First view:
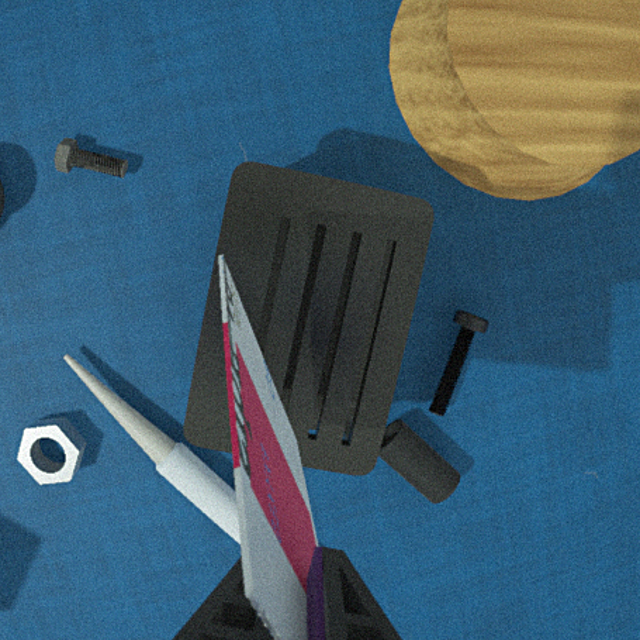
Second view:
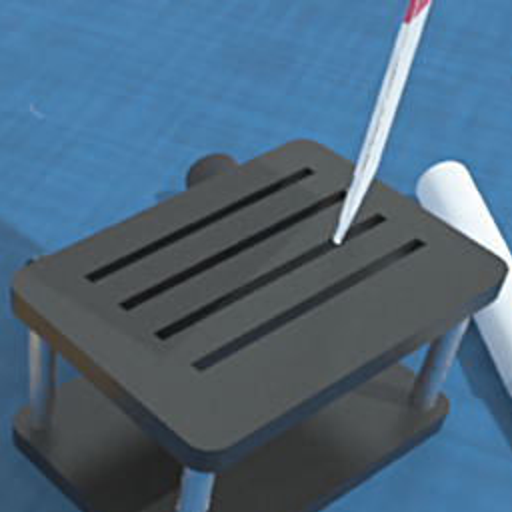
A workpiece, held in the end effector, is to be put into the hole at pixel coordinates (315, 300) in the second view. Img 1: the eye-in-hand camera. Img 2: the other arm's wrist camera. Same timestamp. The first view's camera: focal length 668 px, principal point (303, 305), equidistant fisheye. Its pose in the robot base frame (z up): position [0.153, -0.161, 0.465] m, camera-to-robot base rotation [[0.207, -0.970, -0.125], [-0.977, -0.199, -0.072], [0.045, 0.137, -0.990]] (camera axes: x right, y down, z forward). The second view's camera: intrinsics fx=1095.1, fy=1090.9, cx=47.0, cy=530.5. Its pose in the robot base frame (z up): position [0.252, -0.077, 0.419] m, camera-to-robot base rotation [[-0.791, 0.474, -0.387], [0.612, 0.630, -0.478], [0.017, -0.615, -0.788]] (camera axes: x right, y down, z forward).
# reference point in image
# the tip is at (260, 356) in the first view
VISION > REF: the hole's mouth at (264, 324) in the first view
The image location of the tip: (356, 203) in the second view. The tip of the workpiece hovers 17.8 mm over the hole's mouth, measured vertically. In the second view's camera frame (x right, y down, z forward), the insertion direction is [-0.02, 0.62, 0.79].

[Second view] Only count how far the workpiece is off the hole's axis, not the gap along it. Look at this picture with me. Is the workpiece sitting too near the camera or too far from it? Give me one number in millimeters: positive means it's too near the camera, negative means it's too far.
-3.8 mm
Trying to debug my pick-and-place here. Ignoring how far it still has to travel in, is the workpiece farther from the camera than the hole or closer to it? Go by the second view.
Farther
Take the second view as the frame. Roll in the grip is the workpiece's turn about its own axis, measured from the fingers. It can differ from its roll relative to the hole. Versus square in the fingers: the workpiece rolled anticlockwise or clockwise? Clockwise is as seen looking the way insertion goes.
Anticlockwise
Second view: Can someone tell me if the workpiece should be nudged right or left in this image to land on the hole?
It should be nudged left.
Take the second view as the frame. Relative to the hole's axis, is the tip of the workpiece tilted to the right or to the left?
Left
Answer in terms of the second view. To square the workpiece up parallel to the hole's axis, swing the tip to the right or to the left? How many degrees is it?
2° right
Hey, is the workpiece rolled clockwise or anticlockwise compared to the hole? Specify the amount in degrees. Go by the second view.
30° anticlockwise
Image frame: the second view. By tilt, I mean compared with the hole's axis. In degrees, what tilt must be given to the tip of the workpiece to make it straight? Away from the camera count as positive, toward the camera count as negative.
+21°
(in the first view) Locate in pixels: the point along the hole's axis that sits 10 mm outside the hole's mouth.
(263, 331)
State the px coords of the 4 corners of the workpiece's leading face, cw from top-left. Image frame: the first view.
(220, 261), (224, 259), (294, 435), (291, 436)
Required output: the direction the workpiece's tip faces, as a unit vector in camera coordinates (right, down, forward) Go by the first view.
[-0.14, -0.47, 0.87]
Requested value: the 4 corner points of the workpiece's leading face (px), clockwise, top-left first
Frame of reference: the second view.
(369, 172), (373, 174), (340, 241), (334, 239)
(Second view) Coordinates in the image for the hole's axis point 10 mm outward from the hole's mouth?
(327, 253)
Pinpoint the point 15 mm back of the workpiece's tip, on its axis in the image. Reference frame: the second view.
(387, 106)
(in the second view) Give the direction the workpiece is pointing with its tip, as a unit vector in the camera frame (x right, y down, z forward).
[-0.17, 0.83, 0.53]
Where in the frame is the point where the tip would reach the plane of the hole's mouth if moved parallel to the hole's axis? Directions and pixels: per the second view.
(331, 290)
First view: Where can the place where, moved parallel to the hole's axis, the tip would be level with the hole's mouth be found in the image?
(261, 341)
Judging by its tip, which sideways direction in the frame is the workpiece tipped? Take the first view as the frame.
Left
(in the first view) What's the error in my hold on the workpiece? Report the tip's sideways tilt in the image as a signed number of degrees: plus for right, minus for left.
-6°
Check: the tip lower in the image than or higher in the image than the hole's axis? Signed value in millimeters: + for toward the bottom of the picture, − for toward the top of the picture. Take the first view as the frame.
4.3
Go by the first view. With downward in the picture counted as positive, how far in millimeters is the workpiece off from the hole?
+4.3 mm
